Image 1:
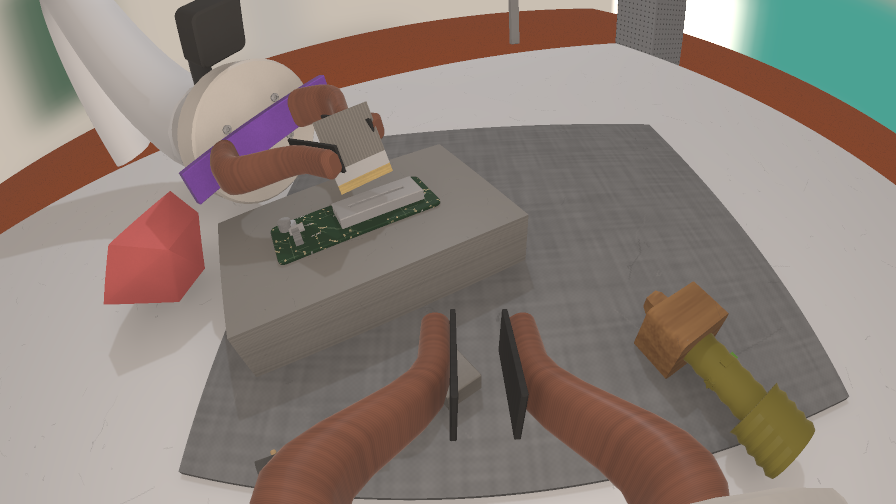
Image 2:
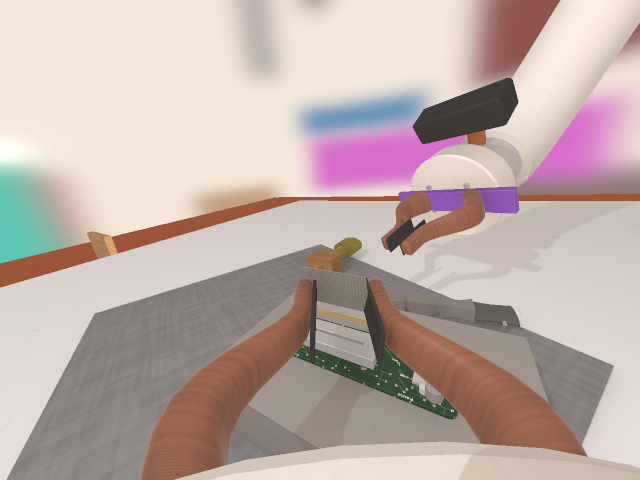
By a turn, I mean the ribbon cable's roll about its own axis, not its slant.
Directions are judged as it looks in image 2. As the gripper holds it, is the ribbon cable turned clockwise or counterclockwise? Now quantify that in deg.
Clockwise, 22°
